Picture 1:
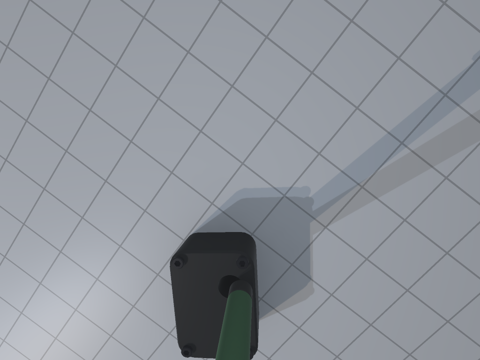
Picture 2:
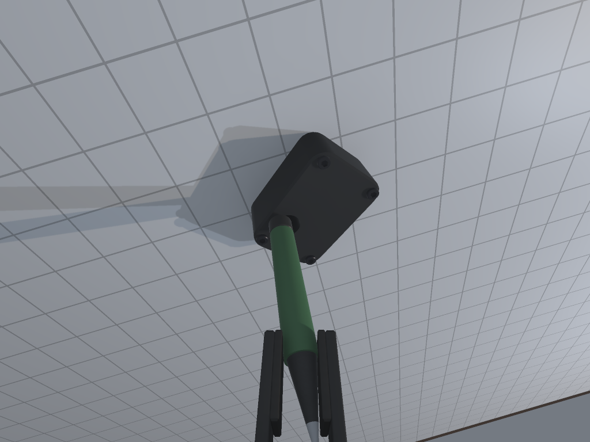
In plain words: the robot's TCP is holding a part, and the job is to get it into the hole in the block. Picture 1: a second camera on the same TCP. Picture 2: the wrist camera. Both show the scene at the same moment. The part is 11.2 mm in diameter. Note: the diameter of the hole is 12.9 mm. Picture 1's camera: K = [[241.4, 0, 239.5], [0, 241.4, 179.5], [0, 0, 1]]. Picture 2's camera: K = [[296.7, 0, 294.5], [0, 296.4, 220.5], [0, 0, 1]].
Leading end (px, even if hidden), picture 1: (241, 289)
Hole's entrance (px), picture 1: (230, 287)
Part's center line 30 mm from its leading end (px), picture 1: (235, 337)
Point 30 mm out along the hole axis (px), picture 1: (219, 334)
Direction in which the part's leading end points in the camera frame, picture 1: [0.07, -0.14, 0.99]
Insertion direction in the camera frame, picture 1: [0.10, -0.16, 0.98]
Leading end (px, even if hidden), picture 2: (279, 222)
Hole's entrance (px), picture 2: (287, 225)
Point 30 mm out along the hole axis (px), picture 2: (298, 268)
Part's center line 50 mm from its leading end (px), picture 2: (293, 307)
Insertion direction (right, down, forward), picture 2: [-0.17, -0.60, 0.78]
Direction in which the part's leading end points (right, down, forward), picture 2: [-0.14, -0.61, 0.78]
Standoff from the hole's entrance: 1.5 mm
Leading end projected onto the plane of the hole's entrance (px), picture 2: (279, 220)
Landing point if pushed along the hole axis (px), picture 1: (241, 287)
